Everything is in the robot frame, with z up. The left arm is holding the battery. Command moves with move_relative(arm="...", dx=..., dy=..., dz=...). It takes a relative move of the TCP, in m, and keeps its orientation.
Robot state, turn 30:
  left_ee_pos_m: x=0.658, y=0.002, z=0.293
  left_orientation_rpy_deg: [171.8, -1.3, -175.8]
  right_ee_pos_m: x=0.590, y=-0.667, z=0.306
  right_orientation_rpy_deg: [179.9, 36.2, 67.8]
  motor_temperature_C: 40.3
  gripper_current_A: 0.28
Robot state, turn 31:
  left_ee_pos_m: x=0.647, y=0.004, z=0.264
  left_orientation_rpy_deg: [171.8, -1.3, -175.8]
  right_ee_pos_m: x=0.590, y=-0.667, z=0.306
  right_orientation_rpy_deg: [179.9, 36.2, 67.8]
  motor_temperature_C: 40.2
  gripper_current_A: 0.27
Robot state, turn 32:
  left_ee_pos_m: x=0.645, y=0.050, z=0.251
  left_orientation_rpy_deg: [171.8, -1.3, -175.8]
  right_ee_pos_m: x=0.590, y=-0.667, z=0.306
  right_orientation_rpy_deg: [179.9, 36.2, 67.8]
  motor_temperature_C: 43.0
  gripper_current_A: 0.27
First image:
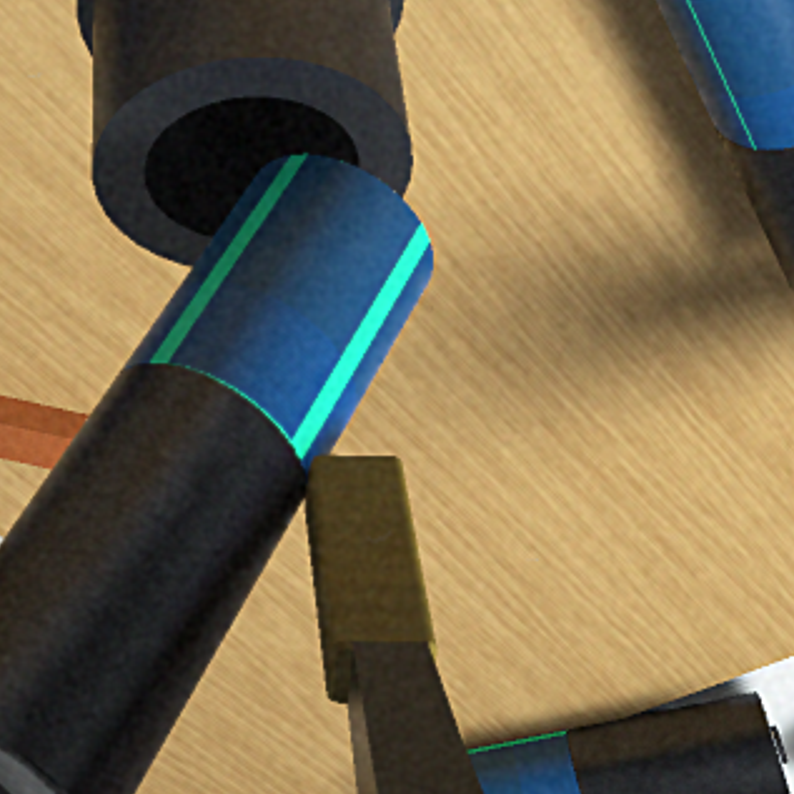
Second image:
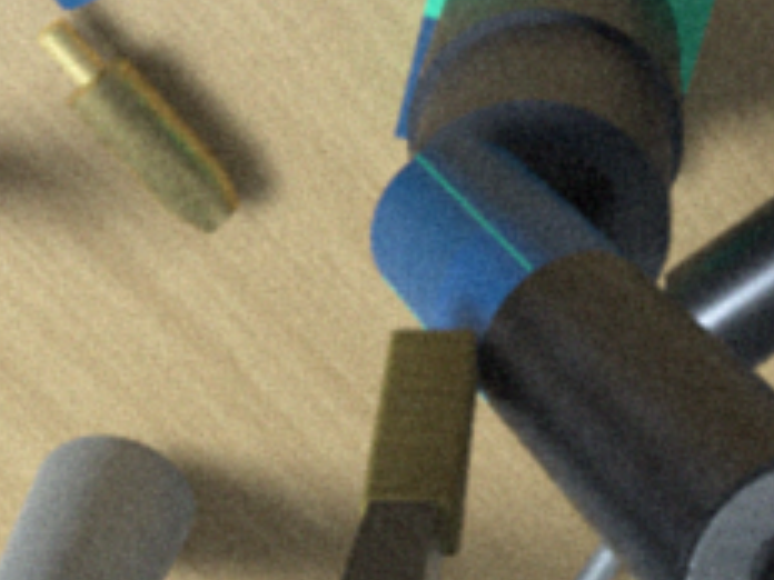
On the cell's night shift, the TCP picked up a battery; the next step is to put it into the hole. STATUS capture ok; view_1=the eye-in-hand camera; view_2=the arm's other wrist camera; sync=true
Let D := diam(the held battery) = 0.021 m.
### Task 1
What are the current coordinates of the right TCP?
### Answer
x=0.590, y=-0.667, z=0.306
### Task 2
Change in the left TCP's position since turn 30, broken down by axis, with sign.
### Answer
x=-0.013, y=0.048, z=-0.042
